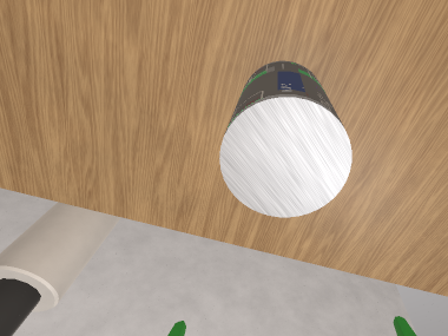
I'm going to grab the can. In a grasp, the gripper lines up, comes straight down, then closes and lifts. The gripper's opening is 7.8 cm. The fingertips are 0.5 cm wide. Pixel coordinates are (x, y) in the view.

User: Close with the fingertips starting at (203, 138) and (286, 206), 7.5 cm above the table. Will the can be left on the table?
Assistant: Yes.
